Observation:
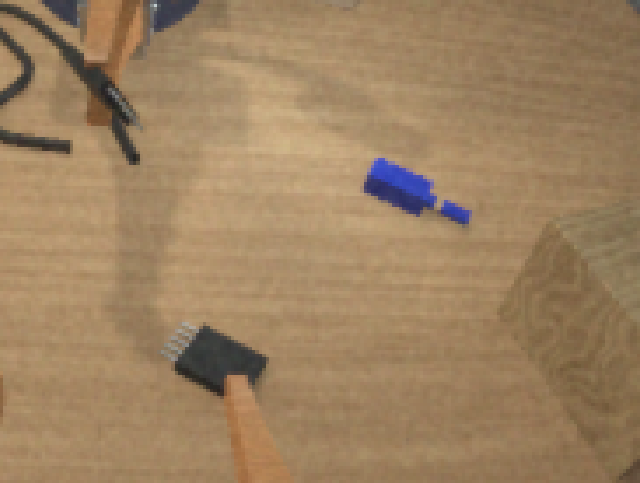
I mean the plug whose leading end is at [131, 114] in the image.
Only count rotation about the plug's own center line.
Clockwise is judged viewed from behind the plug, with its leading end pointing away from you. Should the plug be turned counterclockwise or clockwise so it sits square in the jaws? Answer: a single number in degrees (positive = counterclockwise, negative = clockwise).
30
